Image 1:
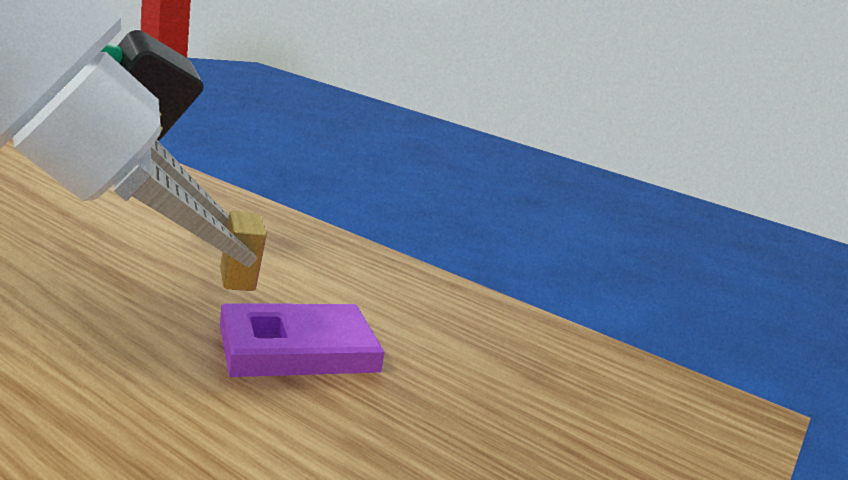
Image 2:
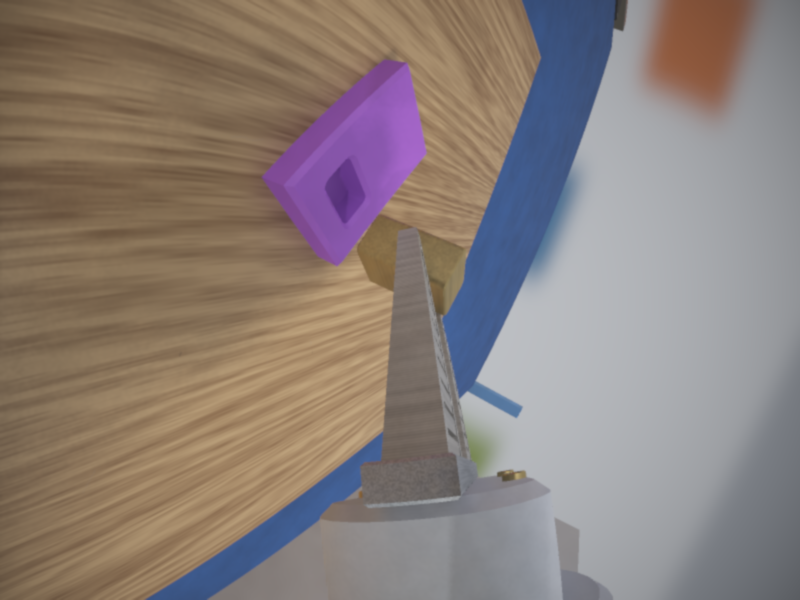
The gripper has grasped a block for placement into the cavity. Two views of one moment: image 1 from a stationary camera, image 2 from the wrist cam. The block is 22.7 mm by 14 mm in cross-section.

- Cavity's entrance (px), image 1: (268, 324)
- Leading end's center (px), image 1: (237, 278)
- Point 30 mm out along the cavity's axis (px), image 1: (275, 264)
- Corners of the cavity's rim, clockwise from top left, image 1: (249, 313), (280, 313), (288, 336), (255, 336)
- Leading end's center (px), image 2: (374, 249)
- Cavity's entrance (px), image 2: (350, 193)
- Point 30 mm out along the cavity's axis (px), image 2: (422, 222)
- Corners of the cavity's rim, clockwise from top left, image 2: (352, 156), (370, 199), (347, 227), (326, 186)
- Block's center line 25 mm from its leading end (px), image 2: (448, 281)
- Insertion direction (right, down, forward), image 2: [-0.82, -0.43, 0.37]
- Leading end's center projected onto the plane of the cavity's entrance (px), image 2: (322, 224)
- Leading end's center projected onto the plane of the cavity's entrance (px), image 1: (233, 323)
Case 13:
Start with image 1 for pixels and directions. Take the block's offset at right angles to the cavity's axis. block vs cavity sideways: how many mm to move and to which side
15.7 mm, right
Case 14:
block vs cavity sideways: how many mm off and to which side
15.7 mm, left
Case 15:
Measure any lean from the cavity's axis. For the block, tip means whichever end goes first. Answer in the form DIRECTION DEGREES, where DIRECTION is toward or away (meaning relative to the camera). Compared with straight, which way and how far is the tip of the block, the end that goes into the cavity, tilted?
away 4.3
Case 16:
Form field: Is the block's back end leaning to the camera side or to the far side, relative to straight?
The back end leans 4.3° to the camera side.
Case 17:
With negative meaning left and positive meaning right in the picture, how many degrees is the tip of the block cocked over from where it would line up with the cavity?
-4.6°
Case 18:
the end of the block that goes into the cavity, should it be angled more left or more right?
right
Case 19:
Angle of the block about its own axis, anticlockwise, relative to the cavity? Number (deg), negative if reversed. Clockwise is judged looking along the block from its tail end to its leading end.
0.0
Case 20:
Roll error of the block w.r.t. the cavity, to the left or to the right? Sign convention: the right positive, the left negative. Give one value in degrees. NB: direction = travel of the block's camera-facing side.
0.0
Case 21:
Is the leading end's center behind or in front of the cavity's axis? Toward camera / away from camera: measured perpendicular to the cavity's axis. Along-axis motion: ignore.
In front
